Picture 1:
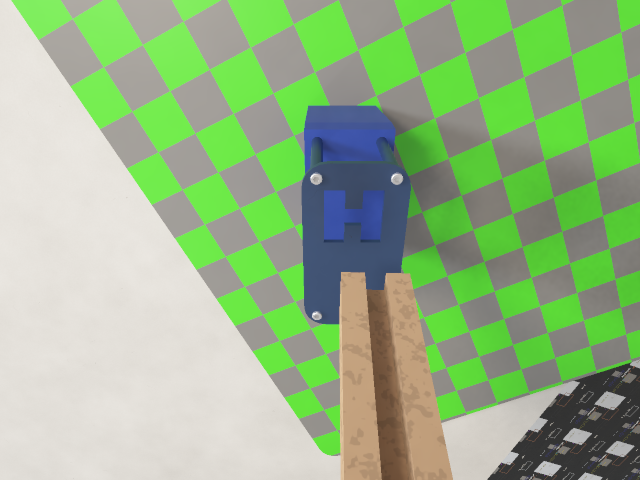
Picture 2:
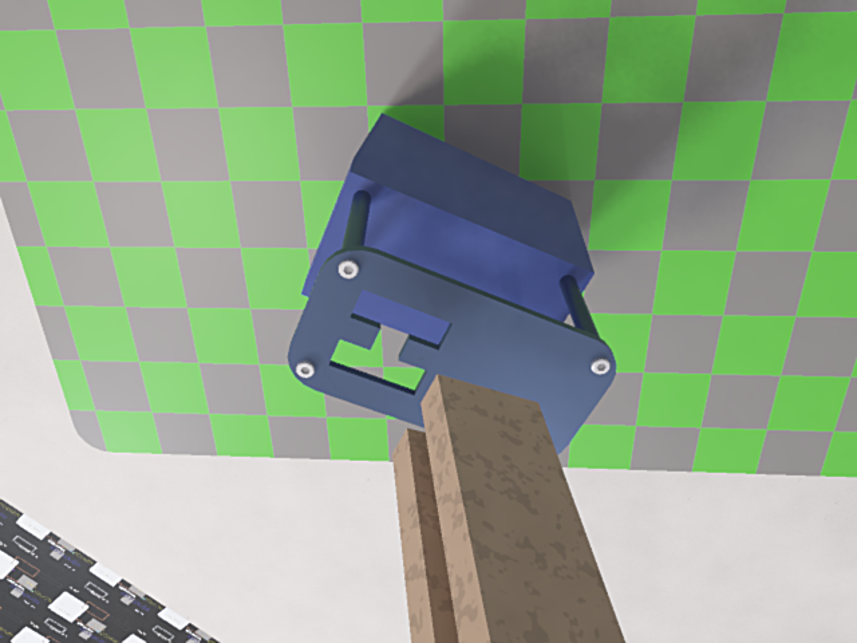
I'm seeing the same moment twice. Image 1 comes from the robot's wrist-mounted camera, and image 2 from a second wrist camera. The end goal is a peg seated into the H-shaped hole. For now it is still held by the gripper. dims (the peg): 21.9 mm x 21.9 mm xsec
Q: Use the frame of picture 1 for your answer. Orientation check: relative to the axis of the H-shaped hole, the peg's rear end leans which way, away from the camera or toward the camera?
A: away

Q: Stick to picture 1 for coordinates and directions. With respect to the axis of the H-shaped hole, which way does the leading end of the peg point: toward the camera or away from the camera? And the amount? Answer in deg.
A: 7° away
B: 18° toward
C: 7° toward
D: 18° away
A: C

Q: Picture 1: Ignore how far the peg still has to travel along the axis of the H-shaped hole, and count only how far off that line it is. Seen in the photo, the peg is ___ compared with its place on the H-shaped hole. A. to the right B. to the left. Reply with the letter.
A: A

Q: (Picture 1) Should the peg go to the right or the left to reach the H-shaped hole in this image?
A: The left

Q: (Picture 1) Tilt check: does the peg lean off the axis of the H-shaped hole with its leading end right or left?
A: right

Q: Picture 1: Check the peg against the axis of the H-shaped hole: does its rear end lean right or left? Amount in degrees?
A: left, 3°

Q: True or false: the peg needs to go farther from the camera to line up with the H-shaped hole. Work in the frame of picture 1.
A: False

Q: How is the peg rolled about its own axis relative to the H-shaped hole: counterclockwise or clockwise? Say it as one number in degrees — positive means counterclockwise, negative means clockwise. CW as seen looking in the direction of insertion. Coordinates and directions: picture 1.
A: 0

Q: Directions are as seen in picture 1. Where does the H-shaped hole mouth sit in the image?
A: x=353, y=217

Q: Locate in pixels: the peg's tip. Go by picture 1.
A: x=372, y=294

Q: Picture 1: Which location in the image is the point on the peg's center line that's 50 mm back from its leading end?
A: x=387, y=442

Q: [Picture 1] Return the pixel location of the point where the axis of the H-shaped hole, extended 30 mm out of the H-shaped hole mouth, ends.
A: x=359, y=261

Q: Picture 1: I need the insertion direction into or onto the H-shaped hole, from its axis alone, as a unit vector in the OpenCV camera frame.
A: [0.00, -0.51, 0.86]

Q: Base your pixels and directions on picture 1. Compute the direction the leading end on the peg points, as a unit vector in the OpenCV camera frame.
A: [0.03, -0.61, 0.79]

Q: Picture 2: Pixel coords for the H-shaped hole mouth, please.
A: x=389, y=345

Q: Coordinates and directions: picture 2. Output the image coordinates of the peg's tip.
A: x=463, y=424

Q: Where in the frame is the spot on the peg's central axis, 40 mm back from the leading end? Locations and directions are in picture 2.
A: x=503, y=604

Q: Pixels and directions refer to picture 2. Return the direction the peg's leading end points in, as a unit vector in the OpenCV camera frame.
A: [-0.10, -0.57, 0.81]

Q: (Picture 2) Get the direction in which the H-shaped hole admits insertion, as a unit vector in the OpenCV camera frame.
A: [0.00, -0.51, 0.86]

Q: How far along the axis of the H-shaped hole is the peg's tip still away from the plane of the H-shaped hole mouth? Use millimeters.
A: 27.8 mm

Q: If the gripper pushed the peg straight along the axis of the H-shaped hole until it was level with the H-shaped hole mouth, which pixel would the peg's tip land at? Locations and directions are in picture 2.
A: x=456, y=349

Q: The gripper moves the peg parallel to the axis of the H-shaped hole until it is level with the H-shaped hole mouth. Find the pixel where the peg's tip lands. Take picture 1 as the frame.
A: x=364, y=250

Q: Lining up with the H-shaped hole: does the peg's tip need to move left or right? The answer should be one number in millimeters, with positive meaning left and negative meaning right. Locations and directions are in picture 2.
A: +15.6

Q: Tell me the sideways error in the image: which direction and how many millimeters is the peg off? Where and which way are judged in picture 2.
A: Right, 15.6 mm
